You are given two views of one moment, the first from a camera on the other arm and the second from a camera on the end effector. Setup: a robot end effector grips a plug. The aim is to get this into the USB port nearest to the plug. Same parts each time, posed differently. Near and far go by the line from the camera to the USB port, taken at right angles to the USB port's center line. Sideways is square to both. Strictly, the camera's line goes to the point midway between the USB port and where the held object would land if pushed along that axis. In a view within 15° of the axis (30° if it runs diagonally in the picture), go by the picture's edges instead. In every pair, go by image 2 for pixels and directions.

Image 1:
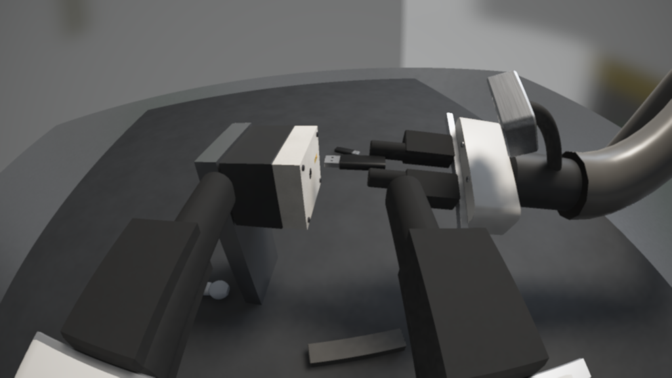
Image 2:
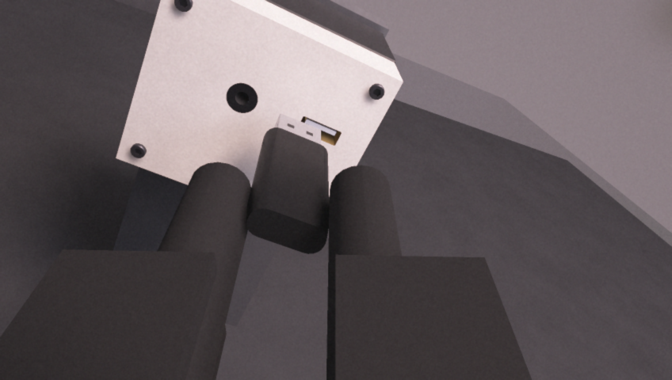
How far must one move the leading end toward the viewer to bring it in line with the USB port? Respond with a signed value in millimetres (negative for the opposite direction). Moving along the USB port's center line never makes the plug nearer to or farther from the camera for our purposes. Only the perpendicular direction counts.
-4

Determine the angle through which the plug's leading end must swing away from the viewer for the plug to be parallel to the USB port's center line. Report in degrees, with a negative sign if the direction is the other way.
0

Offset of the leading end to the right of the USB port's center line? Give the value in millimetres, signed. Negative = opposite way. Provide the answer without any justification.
-6

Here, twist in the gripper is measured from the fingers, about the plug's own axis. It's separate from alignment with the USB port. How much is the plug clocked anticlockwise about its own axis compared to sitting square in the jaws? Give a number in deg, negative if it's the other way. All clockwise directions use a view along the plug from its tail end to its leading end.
-23
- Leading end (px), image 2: (297, 128)

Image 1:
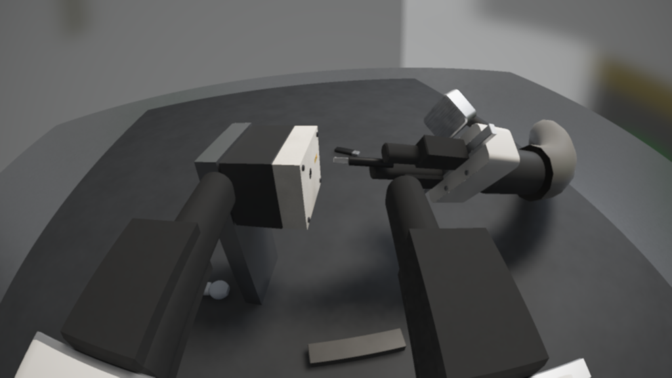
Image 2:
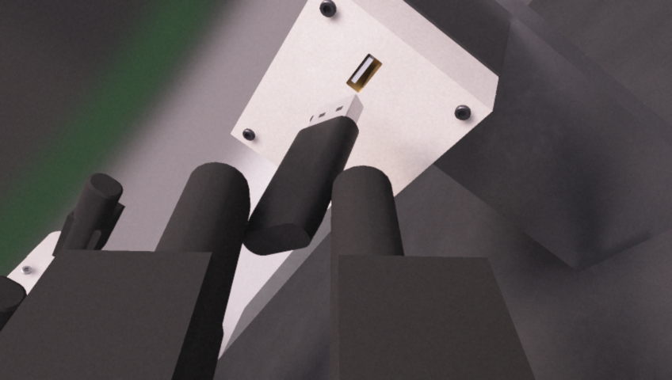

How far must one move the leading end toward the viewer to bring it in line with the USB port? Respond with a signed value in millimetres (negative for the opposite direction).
2

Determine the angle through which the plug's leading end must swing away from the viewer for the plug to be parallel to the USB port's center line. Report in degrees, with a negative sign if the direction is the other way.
-2

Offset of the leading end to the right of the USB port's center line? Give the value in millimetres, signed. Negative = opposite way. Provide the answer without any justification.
-1

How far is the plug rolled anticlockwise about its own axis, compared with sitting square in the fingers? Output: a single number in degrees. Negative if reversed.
32
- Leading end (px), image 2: (340, 107)
